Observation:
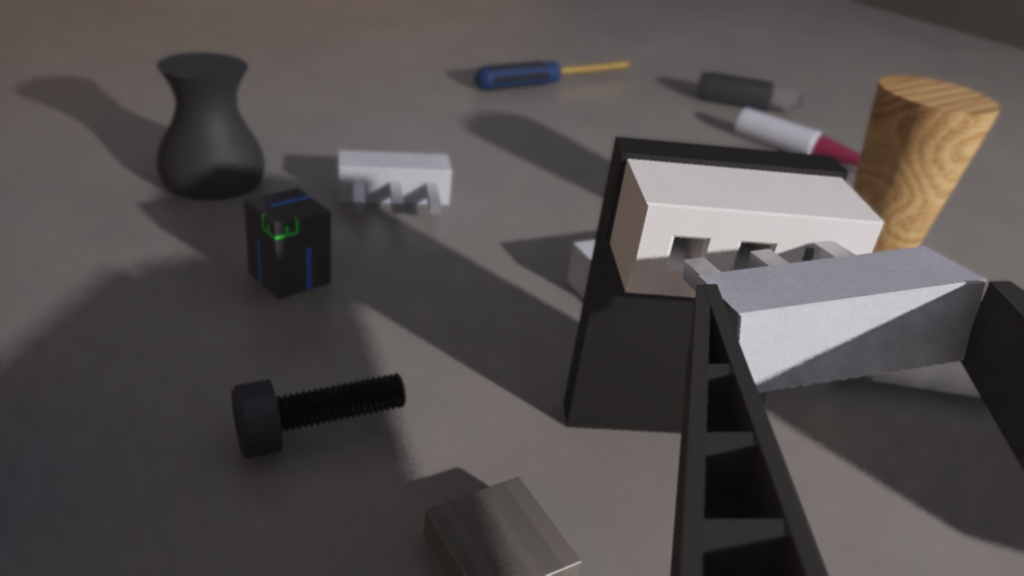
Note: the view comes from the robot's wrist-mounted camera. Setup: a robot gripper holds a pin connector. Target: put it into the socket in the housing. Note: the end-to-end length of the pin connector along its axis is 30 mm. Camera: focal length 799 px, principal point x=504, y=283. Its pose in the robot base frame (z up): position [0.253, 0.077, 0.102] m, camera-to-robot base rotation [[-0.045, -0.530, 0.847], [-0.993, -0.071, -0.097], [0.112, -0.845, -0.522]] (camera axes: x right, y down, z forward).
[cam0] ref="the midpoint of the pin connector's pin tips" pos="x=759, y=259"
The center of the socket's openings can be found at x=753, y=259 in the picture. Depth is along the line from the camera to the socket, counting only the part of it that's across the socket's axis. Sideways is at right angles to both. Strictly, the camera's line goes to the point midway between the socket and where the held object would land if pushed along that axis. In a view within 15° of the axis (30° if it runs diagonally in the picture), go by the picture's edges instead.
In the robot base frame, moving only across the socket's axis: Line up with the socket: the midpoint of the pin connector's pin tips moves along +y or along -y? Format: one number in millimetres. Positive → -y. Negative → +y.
0.1
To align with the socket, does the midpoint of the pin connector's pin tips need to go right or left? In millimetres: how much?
0.8 mm left
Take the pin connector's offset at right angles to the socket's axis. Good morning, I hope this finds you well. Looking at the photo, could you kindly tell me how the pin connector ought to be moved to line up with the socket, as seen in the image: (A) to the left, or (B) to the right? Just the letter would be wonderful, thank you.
A
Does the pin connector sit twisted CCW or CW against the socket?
It sits twisted 8° CCW.
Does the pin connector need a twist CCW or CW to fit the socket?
It needs an 8° twist CW.
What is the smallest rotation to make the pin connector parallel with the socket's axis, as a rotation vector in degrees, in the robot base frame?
[0, -9, -8]
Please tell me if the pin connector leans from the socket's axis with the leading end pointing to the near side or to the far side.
Far side
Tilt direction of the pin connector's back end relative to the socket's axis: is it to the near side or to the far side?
Near side
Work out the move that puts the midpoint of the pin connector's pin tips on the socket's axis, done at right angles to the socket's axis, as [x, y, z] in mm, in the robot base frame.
[0.0, -0.1, -1.3]
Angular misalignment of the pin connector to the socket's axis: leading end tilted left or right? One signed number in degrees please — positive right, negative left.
-12
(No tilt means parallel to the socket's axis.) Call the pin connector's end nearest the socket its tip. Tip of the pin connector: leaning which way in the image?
Left
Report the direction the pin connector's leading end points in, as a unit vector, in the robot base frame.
[0.98, 0.13, -0.15]
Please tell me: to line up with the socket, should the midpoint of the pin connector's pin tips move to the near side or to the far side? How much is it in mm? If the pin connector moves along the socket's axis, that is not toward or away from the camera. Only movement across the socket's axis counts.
1.0 mm to the far side
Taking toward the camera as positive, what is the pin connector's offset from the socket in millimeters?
1.0 mm
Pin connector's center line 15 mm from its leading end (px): x=805, y=295
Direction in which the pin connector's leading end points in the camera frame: [-0.19, -0.40, 0.90]
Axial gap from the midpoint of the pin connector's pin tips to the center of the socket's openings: 2.5 mm
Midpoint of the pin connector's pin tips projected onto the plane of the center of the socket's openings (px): x=754, y=252
